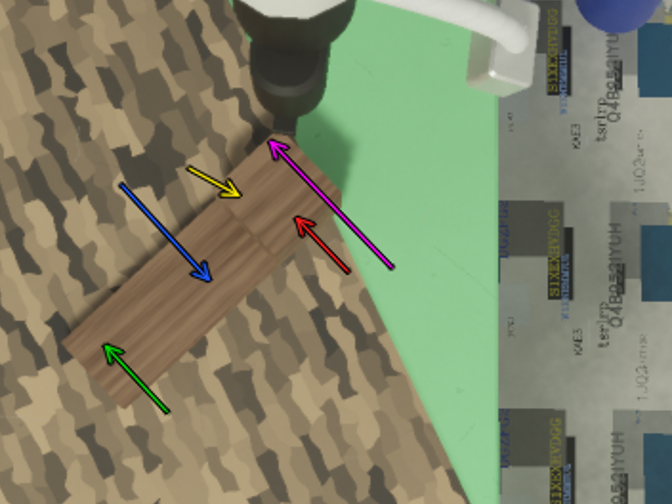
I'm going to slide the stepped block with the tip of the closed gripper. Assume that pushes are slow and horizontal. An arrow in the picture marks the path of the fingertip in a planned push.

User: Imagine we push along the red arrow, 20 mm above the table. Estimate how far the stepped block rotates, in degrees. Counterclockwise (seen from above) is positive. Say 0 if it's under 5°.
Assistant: 12
